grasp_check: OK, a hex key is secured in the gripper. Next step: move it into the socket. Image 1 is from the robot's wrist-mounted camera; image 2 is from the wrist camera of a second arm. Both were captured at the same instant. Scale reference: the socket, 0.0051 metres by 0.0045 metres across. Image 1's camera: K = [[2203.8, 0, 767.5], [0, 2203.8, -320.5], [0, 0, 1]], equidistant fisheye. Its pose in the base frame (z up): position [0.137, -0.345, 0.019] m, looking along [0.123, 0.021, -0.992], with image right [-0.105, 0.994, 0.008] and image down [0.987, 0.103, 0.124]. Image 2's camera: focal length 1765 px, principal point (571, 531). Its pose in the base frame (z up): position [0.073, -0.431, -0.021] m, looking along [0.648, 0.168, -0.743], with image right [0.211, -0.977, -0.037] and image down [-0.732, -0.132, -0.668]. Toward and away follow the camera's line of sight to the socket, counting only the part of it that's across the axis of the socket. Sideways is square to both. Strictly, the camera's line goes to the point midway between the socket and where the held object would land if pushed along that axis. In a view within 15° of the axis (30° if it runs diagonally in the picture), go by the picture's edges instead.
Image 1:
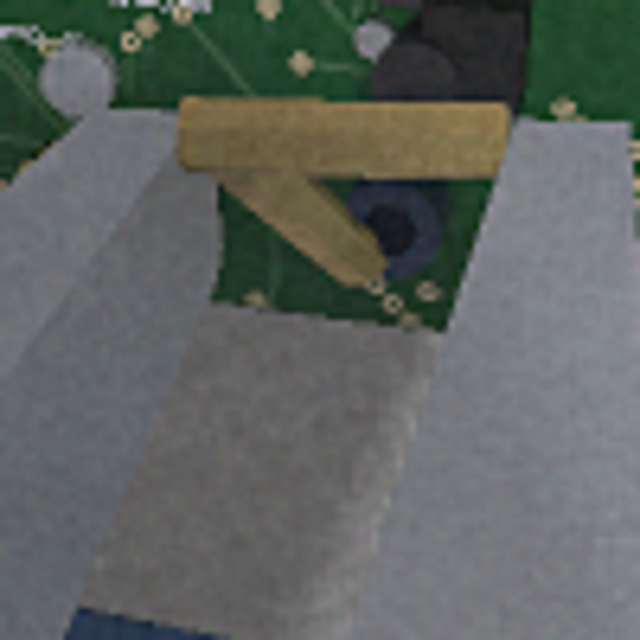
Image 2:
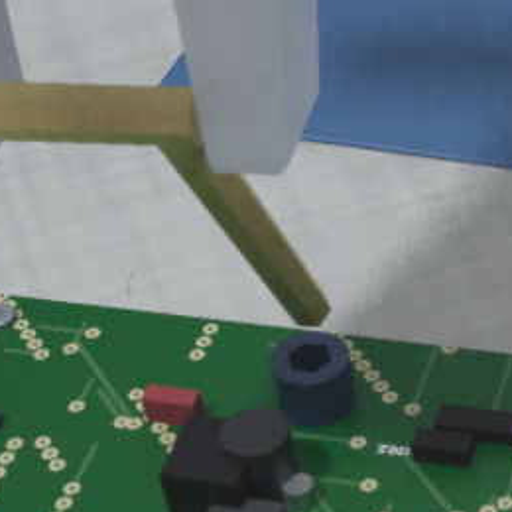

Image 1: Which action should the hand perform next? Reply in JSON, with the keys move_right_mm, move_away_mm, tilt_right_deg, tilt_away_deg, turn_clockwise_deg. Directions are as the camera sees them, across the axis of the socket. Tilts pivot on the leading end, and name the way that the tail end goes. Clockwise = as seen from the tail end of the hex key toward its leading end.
{"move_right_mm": 1.1, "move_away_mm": -0.5, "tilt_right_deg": 12, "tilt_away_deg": 29, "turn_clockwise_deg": 6}
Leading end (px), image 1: (360, 261)
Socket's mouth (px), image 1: (389, 230)
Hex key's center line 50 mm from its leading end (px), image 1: (218, 132)
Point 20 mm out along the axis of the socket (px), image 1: (348, 326)
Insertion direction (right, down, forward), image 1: [-0.01, -0.12, 0.99]
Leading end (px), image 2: (310, 309)
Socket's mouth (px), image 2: (309, 357)
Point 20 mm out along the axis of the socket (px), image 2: (280, 211)
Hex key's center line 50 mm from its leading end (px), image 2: (164, 110)
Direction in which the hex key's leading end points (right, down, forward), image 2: [0.09, 0.19, 0.98]
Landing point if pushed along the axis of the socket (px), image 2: (320, 358)
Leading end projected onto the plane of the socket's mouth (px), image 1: (374, 229)

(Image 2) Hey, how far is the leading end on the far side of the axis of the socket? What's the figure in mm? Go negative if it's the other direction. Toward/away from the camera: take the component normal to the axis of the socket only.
-0.4

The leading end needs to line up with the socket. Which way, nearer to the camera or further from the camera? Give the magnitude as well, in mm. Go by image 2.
Further, 0.4 mm
